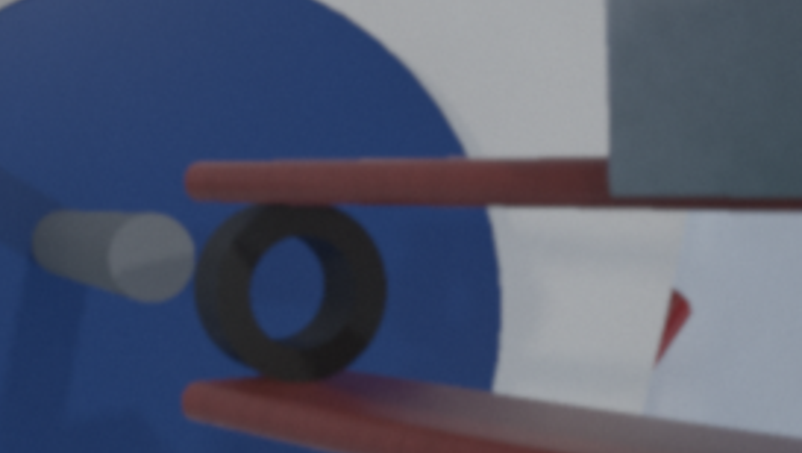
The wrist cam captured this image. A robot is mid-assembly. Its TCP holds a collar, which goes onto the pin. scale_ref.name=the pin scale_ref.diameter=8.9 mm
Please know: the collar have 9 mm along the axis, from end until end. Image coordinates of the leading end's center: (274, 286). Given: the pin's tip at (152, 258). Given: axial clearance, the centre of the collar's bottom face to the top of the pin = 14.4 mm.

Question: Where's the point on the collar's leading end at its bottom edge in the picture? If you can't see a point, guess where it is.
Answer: (273, 371)

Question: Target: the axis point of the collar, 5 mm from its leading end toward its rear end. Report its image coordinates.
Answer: (290, 289)

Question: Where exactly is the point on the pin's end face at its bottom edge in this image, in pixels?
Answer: (151, 302)

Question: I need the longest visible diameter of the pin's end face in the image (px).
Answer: 89 px

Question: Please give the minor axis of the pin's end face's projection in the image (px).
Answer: 85 px

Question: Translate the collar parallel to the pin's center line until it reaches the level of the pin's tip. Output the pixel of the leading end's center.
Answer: (231, 278)

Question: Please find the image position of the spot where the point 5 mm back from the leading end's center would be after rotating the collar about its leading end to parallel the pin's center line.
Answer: (291, 289)

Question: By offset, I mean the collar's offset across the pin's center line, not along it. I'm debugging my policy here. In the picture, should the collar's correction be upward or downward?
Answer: Upward

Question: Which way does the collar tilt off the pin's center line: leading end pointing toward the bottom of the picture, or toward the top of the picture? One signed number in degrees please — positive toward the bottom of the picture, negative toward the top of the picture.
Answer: 0

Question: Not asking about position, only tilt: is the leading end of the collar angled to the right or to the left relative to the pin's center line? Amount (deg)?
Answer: Right, 2°

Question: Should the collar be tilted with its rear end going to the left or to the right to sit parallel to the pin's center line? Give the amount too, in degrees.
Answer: Right, 2°
